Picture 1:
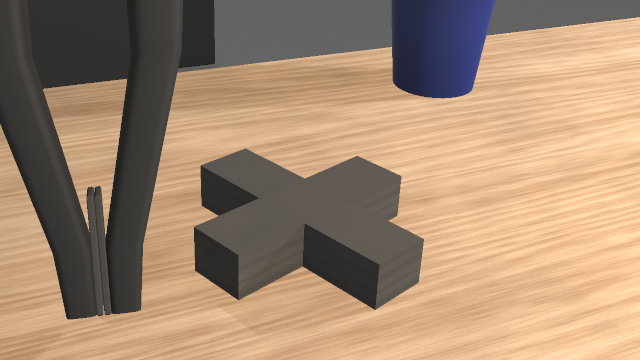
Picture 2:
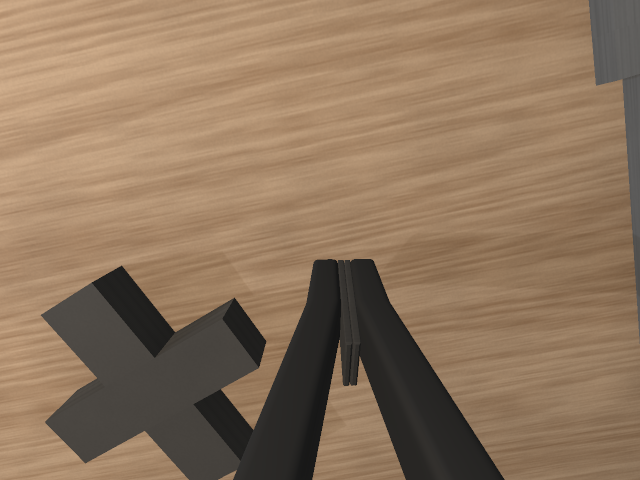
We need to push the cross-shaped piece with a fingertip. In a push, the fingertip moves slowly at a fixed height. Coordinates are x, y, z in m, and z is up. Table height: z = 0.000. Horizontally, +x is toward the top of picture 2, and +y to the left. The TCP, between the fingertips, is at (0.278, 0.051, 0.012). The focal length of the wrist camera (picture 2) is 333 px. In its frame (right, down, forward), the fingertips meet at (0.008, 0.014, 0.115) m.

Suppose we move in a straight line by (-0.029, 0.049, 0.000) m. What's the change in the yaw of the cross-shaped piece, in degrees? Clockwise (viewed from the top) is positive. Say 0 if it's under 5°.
0
